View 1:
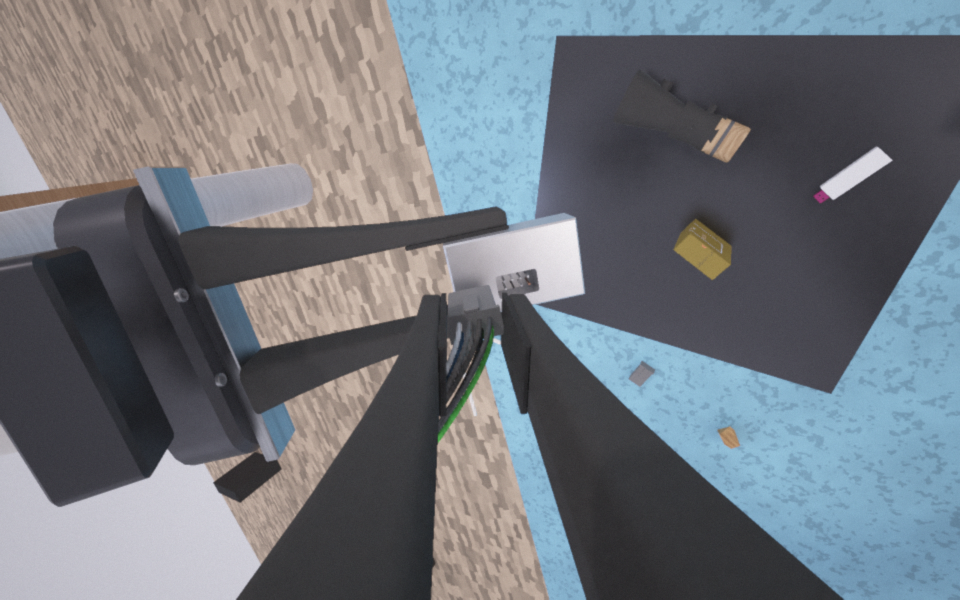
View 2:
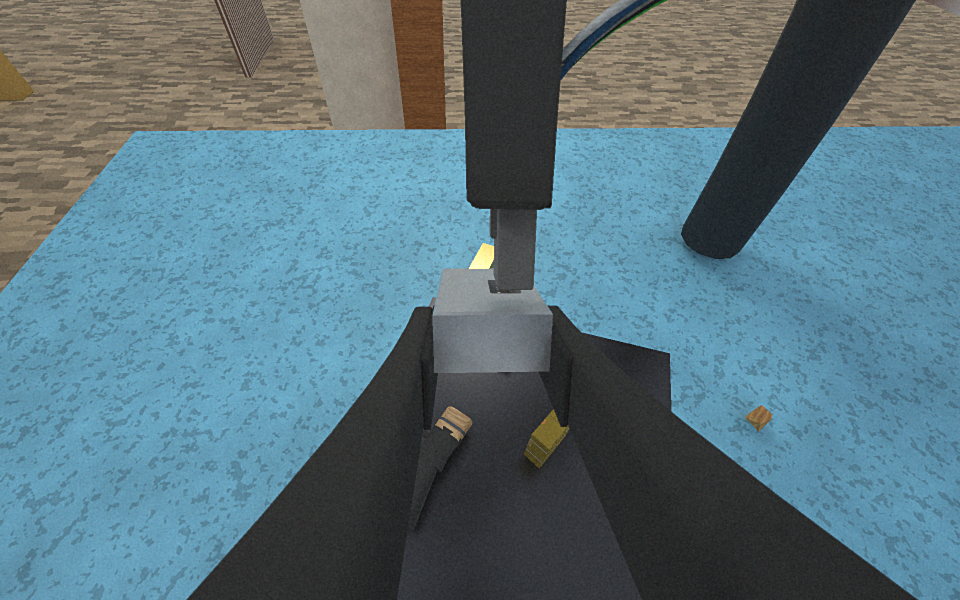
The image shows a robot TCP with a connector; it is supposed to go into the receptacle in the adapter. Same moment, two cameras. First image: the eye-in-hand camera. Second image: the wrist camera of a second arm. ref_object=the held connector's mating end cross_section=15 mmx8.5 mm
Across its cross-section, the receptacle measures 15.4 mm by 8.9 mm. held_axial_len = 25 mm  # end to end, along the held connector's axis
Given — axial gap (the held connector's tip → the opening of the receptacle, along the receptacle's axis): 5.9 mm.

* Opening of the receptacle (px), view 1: (517, 283)
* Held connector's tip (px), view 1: (471, 299)
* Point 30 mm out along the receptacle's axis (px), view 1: (533, 311)
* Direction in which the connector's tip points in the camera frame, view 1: [-0.07, -0.31, 0.95]
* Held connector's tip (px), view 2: (512, 282)
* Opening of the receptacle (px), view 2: (503, 286)
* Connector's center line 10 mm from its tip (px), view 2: (513, 242)
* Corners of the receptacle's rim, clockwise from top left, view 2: (487, 279), (515, 279), (522, 293), (490, 293)
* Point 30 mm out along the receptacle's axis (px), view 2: (506, 181)
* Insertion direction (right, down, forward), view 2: [0.00, 0.96, 0.30]
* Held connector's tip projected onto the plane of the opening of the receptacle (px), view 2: (511, 304)
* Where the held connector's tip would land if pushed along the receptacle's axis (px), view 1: (470, 294)

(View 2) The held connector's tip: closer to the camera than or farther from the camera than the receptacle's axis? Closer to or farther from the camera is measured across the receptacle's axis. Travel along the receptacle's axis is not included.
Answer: Closer

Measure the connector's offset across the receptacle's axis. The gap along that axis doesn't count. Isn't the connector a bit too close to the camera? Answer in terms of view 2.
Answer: Yes

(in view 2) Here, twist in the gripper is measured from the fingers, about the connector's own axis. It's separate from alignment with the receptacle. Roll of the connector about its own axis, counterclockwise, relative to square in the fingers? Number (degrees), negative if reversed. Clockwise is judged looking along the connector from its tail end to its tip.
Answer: 12

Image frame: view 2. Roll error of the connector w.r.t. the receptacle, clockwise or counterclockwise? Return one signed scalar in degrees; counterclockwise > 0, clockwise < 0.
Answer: 0

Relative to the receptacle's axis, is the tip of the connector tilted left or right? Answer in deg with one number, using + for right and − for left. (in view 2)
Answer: 0

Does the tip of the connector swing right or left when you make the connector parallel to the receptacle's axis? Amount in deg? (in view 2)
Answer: 0°

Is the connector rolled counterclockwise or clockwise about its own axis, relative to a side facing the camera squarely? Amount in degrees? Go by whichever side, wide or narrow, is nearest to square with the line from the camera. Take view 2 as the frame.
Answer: 7° counterclockwise
